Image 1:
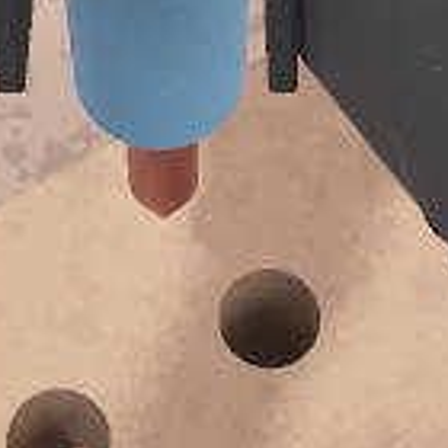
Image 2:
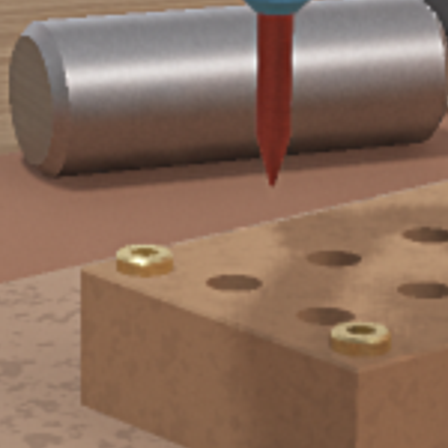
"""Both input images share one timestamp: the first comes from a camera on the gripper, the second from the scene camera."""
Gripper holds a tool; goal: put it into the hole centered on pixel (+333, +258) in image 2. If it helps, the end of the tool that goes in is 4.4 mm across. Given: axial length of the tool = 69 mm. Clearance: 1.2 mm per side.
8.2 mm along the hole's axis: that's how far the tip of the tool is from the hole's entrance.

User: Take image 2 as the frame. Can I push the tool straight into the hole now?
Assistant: Not yet. Shift the tool 7.7 mm right and 2.8 mm toward the camera. Then slide it straight in.
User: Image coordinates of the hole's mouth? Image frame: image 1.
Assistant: [269, 318]
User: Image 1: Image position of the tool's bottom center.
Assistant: [164, 213]
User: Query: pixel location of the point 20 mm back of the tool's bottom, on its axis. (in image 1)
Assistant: [160, 95]
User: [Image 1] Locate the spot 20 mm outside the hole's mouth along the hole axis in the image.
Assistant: [278, 217]
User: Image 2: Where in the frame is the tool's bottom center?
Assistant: [272, 185]
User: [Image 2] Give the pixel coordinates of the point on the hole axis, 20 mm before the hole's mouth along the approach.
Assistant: [337, 99]
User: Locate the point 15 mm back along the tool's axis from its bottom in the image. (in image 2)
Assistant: [274, 65]
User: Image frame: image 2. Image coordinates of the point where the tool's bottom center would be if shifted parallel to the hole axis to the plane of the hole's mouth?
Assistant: [271, 250]
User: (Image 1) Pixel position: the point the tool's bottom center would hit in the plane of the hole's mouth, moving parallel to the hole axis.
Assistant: [166, 255]
